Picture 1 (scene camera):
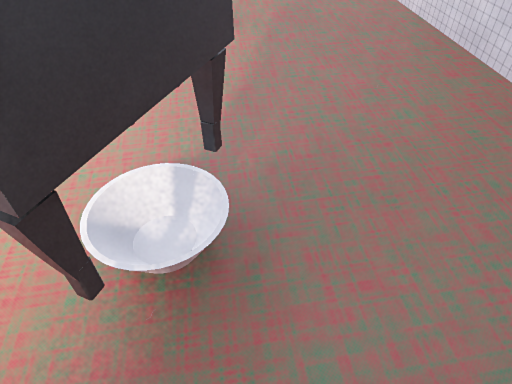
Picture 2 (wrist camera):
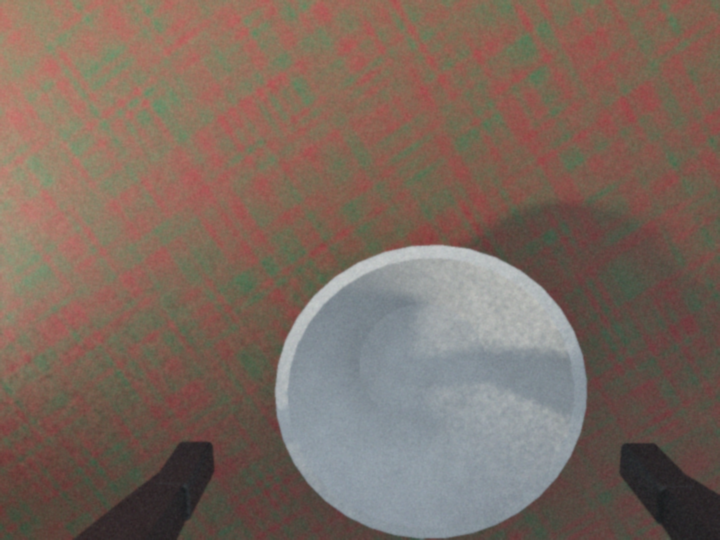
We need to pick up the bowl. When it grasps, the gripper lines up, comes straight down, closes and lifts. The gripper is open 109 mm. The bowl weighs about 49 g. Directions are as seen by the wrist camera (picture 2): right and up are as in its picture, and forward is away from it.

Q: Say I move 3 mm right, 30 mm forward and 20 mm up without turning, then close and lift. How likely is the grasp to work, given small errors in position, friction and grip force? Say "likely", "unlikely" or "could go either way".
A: likely
